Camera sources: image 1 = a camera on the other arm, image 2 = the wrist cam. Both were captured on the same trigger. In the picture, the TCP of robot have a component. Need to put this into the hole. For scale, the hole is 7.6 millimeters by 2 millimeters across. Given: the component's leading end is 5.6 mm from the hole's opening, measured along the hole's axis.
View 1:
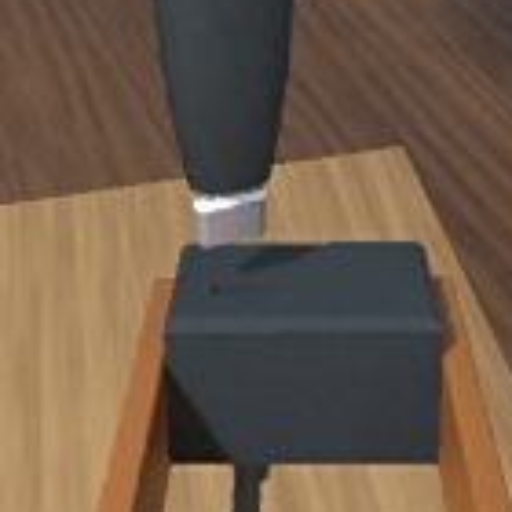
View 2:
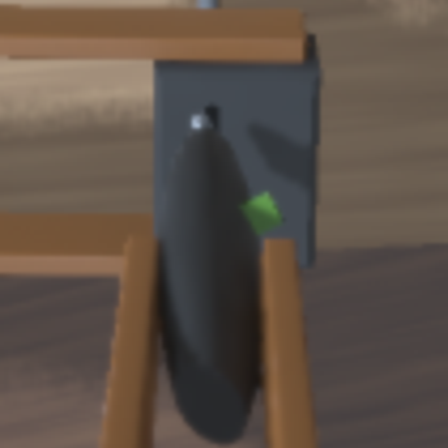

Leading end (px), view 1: (231, 238)
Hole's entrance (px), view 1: (247, 289)
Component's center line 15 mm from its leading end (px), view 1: (227, 95)
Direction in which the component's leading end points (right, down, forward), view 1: [0.01, 0.94, 0.35]
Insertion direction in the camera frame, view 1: [0.01, 0.94, 0.35]
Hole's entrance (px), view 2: (212, 133)
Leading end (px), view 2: (212, 138)
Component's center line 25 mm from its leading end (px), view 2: (211, 228)
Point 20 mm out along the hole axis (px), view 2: (211, 199)
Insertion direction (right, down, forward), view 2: [0.01, -0.35, 0.94]
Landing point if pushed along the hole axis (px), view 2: (212, 121)
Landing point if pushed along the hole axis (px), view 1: (232, 289)
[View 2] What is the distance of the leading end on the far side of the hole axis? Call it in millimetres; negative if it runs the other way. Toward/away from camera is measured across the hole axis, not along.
-1.5
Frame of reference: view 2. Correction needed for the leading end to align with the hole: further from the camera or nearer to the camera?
Further
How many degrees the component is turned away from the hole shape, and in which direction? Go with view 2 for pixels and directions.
29° counterclockwise
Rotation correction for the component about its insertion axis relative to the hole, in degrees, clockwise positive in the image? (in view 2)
+29
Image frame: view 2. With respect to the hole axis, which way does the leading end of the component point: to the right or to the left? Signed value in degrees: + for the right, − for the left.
0
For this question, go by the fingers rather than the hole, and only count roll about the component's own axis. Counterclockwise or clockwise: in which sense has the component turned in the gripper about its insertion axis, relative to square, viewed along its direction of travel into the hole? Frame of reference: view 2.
Counterclockwise
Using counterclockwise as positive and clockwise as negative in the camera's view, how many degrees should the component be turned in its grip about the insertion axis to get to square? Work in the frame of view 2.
-29°
